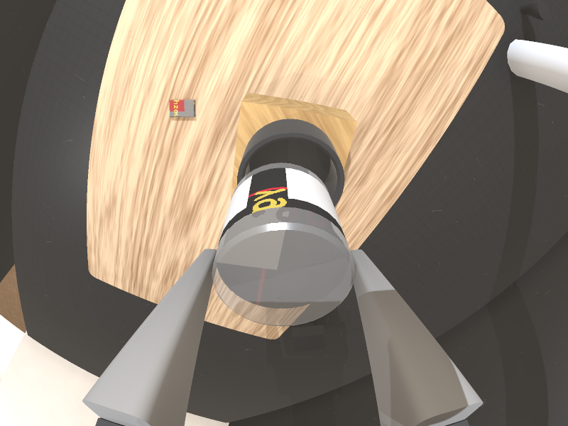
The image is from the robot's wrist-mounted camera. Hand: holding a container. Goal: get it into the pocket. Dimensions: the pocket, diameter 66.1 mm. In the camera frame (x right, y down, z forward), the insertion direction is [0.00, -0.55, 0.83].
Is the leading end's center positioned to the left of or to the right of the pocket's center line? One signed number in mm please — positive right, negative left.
-7.2
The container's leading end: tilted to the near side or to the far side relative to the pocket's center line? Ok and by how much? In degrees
3.0 deg to the far side
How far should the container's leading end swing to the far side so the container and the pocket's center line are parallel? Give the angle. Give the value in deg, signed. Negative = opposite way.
-3.0
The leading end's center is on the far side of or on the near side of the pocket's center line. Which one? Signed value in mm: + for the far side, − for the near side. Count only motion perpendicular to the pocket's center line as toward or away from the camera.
5.6
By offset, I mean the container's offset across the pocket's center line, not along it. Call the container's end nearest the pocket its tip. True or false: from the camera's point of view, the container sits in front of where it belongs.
False
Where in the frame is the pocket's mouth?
(291, 184)
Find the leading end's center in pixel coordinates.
(280, 208)
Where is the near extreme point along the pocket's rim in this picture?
(290, 139)
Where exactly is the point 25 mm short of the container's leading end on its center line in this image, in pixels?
(281, 230)
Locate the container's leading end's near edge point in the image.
(279, 164)
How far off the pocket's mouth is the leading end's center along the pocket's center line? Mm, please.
22.6 mm
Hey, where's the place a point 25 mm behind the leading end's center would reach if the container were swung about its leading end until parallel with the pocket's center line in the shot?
(280, 232)
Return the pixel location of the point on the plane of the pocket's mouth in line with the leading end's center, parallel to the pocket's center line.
(281, 191)
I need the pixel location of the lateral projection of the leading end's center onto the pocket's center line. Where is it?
(292, 201)
